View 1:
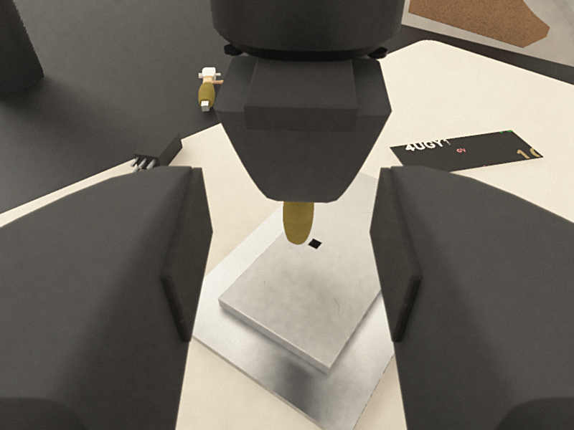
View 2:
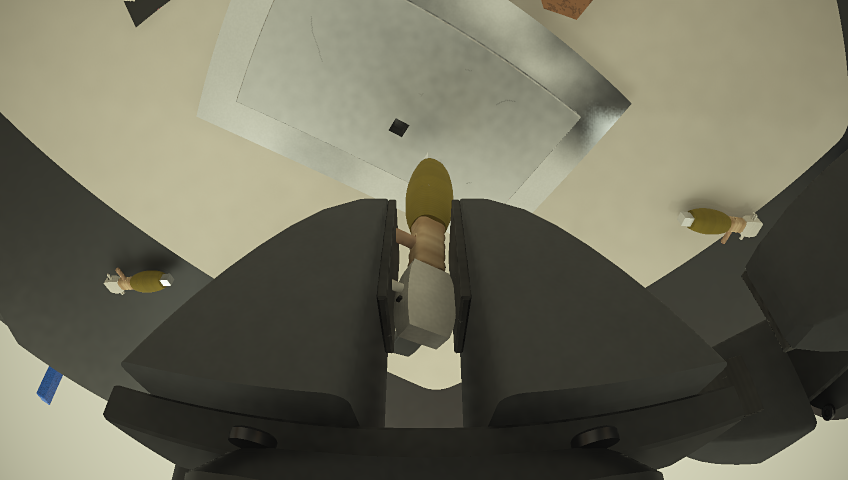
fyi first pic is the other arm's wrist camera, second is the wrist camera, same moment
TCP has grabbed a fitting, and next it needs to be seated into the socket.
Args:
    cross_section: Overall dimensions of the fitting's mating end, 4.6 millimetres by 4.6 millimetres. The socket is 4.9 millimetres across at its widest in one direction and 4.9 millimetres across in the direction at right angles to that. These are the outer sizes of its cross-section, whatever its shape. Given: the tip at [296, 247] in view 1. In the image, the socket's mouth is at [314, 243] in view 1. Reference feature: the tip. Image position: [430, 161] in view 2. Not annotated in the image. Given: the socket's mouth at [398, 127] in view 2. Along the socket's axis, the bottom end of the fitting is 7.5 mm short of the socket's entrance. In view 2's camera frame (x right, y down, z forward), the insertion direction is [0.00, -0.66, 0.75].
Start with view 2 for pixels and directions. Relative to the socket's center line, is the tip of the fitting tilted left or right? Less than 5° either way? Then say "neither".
neither
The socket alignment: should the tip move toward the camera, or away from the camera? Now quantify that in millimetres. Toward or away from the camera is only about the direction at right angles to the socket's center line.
7.2 mm toward
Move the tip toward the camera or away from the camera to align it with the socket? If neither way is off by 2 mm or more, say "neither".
toward
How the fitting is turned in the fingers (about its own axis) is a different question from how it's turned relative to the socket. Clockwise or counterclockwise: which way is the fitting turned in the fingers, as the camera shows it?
clockwise
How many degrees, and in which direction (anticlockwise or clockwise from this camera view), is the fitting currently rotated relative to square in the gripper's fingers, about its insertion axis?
30°, clockwise
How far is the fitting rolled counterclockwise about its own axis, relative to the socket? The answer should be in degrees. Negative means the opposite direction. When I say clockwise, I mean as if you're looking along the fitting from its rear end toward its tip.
+1
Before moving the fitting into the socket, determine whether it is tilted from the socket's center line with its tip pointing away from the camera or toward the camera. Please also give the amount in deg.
1° away
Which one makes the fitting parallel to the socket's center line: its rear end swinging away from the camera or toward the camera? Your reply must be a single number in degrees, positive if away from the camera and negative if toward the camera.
+1
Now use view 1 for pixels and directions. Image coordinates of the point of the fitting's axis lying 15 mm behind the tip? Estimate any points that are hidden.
[297, 221]
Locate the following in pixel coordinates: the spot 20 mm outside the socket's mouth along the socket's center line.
[316, 211]
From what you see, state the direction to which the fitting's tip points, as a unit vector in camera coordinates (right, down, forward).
[-0.02, 0.76, 0.65]
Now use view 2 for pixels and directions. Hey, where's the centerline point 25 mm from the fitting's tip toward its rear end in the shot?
[428, 208]
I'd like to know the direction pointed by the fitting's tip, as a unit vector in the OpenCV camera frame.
[0.03, -0.65, 0.76]
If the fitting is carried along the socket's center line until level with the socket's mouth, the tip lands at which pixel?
[430, 149]
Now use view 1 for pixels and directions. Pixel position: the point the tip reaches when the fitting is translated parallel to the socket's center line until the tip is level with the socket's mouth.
[296, 259]
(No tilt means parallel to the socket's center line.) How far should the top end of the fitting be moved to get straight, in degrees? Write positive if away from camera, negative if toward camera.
-2°
